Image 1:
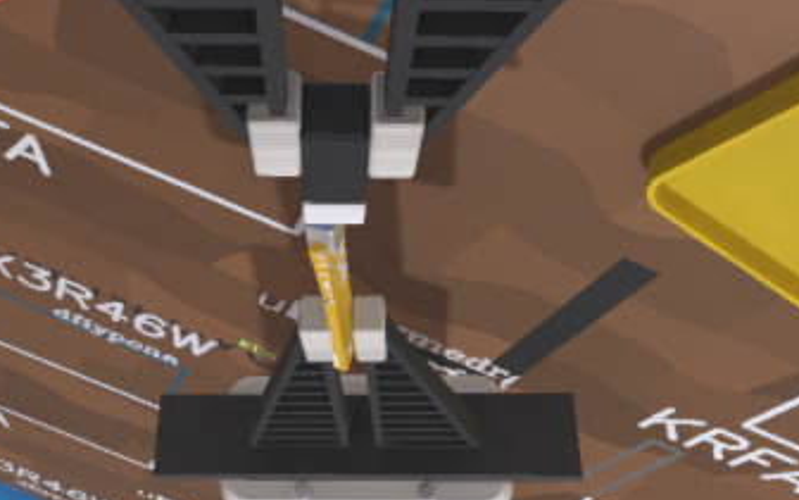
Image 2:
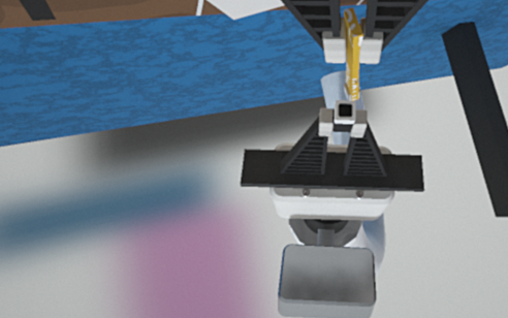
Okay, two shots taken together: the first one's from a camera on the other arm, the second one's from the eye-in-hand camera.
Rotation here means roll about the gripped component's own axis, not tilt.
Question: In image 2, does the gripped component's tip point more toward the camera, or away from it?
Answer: away
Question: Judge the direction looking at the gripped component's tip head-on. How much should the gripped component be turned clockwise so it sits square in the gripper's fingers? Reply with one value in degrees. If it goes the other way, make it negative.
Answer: -19
